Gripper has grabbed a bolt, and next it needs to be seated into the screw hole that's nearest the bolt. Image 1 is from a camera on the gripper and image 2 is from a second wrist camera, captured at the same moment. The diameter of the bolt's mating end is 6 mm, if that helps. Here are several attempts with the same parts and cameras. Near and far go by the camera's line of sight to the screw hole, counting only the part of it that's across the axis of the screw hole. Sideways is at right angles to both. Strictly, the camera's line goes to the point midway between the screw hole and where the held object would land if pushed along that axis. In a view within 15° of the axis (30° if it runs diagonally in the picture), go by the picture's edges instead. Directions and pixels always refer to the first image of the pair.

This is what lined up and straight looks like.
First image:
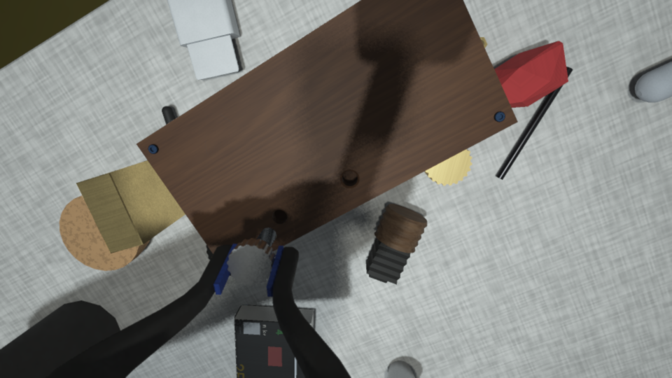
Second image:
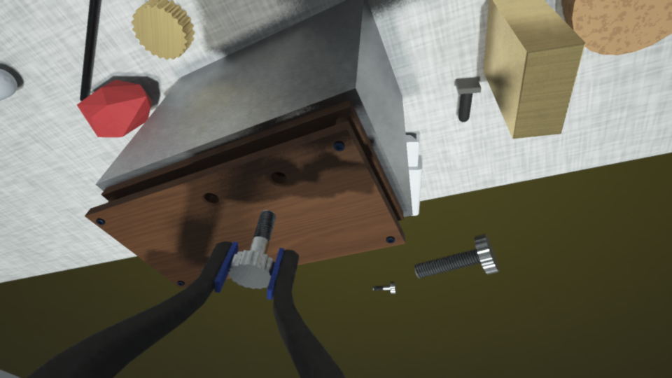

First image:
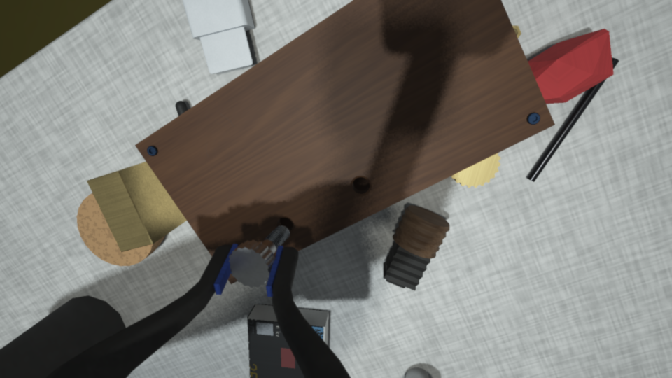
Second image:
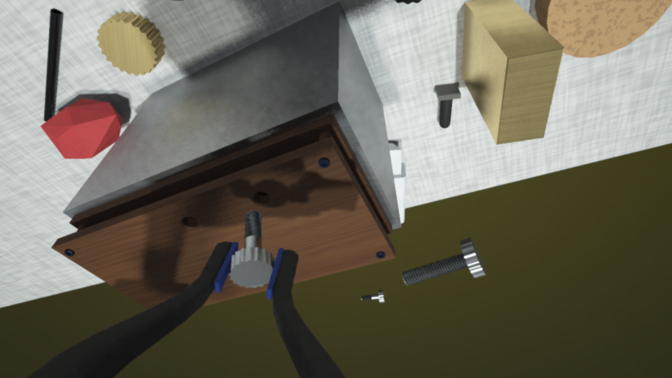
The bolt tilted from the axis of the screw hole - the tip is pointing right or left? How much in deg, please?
right, 9 deg
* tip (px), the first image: x=282, y=232
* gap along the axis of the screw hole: 8.4 mm
